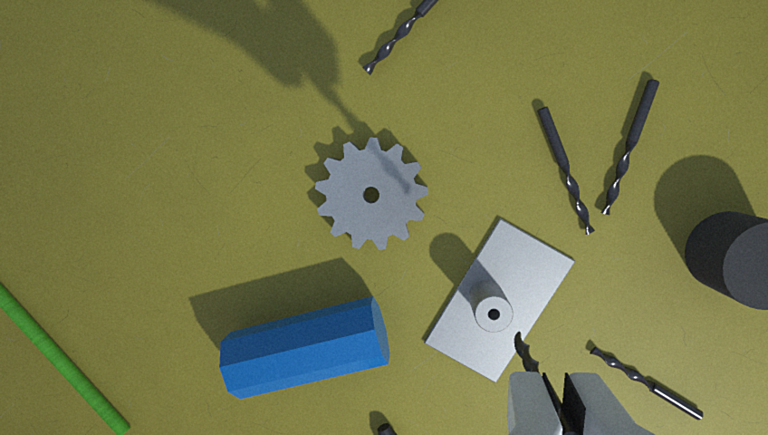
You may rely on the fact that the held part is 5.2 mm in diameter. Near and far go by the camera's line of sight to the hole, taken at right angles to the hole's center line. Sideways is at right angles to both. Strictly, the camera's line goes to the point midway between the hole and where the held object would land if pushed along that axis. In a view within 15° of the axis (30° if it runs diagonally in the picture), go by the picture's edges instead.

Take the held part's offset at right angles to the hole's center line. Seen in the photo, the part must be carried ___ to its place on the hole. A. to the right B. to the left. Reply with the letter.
B
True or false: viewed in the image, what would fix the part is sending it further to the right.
False
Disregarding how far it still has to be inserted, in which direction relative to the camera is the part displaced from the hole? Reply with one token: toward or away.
toward
